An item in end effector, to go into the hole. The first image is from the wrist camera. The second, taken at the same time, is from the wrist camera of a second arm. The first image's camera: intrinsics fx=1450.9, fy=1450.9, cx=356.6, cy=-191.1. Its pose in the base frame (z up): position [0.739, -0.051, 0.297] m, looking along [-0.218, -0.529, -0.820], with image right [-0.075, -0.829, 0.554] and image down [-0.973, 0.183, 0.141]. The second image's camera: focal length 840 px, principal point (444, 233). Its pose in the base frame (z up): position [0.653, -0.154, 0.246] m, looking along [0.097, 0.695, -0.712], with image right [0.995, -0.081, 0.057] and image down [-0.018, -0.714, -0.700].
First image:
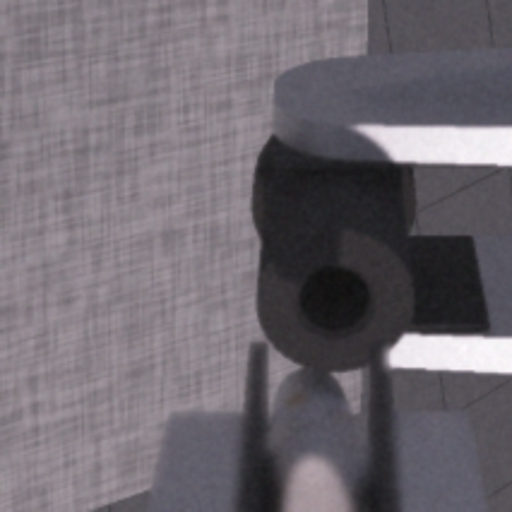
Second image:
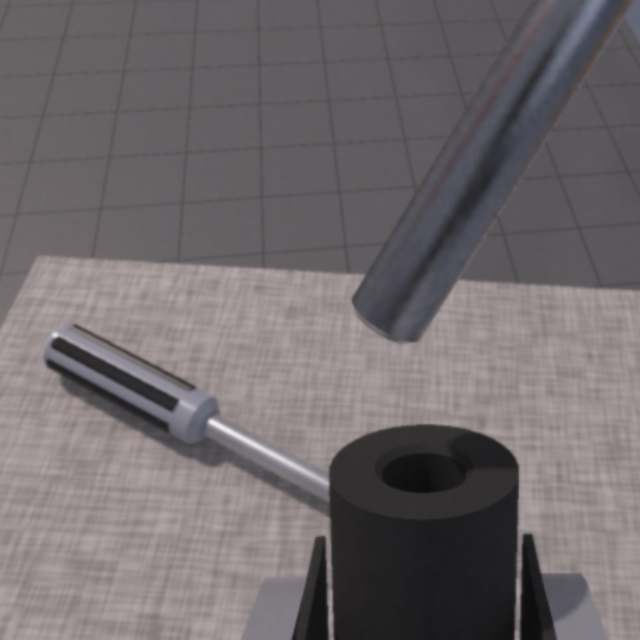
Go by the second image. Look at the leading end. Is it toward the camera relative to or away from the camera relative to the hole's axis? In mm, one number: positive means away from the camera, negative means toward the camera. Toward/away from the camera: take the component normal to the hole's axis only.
3

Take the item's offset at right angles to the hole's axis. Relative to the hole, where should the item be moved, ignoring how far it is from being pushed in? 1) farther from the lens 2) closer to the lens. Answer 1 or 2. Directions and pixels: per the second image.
2

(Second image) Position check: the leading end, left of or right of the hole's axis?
Left

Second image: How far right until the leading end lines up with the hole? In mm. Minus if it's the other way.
3

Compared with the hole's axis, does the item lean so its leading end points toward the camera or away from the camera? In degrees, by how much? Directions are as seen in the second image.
Away, 2°

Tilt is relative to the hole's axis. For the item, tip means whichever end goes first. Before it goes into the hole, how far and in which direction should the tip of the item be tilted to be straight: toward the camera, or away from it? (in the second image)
2° toward the camera

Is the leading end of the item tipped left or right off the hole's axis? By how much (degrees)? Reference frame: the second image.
Left, 31°

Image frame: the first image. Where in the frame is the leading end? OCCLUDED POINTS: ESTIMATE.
(309, 405)

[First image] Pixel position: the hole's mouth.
(335, 302)

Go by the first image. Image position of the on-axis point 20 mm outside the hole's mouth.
(336, 426)

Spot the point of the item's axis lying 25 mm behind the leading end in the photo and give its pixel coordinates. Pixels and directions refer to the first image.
(311, 429)

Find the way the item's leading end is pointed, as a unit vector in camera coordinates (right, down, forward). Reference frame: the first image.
[-0.04, 0.31, 0.95]

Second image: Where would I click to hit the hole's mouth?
(424, 466)

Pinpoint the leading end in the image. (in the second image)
(382, 324)

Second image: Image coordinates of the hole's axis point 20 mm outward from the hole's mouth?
(423, 238)

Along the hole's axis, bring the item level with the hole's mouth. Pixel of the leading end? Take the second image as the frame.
(384, 453)

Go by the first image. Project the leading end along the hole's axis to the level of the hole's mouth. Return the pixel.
(311, 333)

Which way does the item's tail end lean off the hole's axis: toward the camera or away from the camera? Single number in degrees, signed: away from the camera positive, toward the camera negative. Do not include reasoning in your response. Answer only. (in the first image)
-31
